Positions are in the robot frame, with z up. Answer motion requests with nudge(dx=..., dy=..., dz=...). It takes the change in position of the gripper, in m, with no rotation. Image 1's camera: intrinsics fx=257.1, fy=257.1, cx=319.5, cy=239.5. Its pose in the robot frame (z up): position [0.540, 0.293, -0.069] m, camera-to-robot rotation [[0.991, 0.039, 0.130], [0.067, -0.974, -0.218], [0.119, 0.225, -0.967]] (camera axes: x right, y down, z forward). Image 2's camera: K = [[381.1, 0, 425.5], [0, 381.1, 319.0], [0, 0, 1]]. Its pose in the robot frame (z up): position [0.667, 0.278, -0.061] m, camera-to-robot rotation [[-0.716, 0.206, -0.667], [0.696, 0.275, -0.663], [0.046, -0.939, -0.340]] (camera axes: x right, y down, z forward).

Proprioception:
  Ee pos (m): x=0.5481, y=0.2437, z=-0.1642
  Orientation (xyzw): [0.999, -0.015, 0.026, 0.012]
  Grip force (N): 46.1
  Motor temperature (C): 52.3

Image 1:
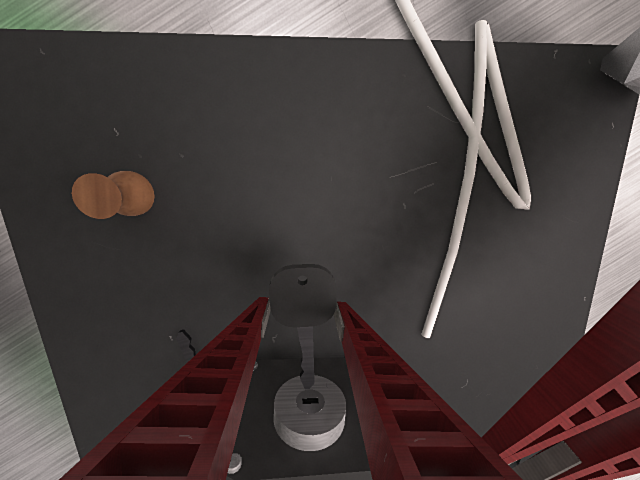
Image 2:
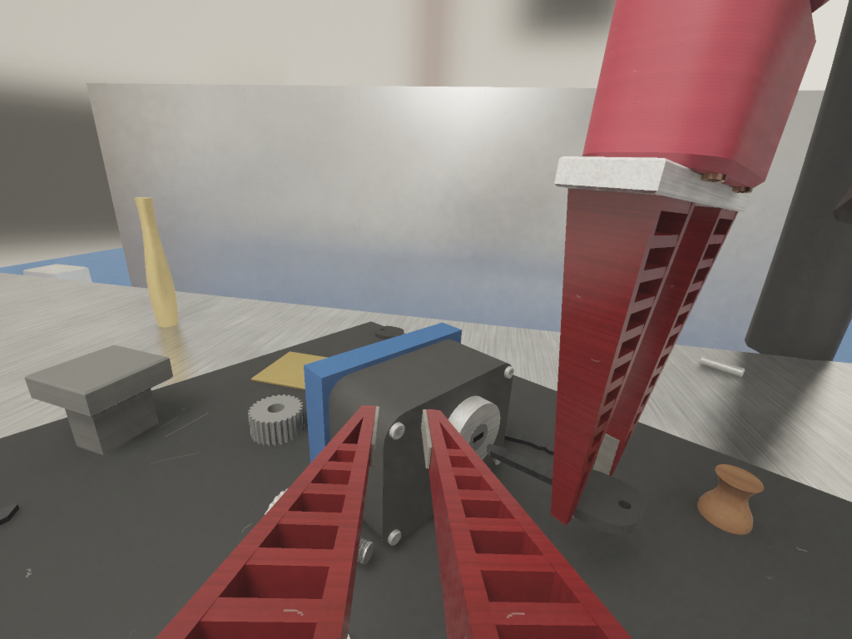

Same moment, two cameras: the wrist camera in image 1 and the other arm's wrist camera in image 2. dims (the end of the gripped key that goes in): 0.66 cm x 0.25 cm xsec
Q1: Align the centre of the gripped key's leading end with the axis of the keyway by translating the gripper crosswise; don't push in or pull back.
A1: nudge(dx=0.0014, dy=0.0000, dz=0.0032)
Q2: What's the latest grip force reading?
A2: 46.1 N
